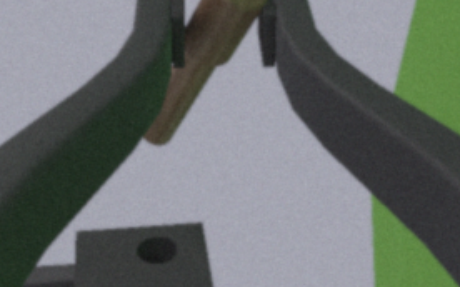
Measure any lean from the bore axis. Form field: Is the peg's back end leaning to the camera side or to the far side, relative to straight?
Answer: The back end leans 26° to the camera side.

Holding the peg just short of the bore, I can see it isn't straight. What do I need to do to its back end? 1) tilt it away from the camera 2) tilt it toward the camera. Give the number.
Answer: 1

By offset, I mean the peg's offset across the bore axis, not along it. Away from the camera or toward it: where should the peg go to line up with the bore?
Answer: Toward it

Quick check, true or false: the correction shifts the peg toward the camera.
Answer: True

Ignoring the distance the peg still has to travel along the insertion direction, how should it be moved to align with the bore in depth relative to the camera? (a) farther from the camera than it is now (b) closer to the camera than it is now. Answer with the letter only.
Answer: b

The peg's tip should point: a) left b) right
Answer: b

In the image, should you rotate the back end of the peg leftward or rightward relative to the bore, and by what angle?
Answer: Leftward, 19°
